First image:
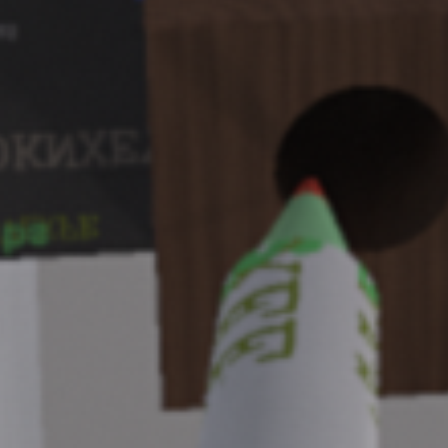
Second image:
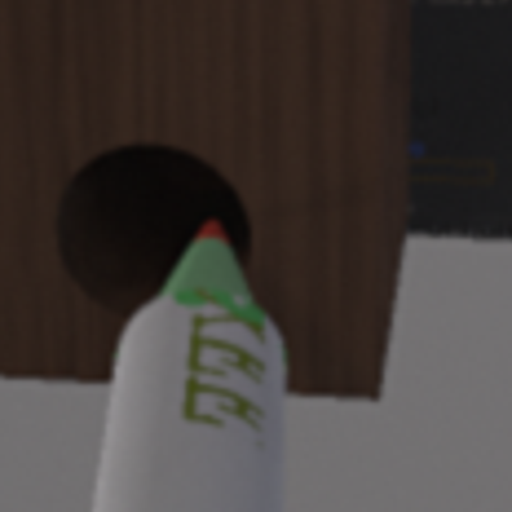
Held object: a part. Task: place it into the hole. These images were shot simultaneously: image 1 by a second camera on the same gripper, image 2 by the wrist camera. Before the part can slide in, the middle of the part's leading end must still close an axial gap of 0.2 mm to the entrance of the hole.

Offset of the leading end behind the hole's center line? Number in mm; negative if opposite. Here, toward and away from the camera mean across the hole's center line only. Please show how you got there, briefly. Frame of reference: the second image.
The second image: leading end at (212, 227), hole at (153, 235)
The first image: leading end at (310, 184), hole at (366, 170)
Let g be the gap along the axis, d the offset away from the second image's camera, and s the offset to the right in the second image
s ≈ 6.0 mm
In the second image it looks -3.3 mm out along the axis: 0.46 g + 0.89 d - 0.02 s = -3.3
In the first image it looks 0.0 mm out along the axis: 0.43 g - 0.76 d - 0.49 s = 0.0
Solving: g = 0.3 mm, d = -3.7 mm
=> -3.7
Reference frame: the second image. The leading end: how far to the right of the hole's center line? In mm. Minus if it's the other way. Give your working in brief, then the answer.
Leading end at (212, 227), hole at (153, 235)
Gap along the axis ≈ 0.2 mm
Pushed straight in, it lands at (213, 226)
Its miss has a component of 52.9 px to the right
Scale that way ≈ 8.82 px/mm
Offset = 52.9 / 8.82 = 6.0 mm
=> 6.0
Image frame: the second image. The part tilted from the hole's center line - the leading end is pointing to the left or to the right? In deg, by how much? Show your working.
Leading end at (212, 227)
50 mm back along its center line: (193, 467)
If it were straight, that would be at (129, 463)
The difference has a component of 61.1 px to the right
At about 10.95 px/mm, that's 61.1 / 10.95 = 5.6 mm
Its tail end leans asin(5.6 / 50) = 6° that way, so its leading end points to the left
=> 6 deg left
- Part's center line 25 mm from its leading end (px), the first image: (301, 281)
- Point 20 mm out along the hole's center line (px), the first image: (385, 245)
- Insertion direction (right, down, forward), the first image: [-0.12, -0.32, 0.94]
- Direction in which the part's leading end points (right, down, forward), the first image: [0.00, -0.32, 0.95]
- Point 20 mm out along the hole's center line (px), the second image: (119, 317)
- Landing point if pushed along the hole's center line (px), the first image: (309, 183)
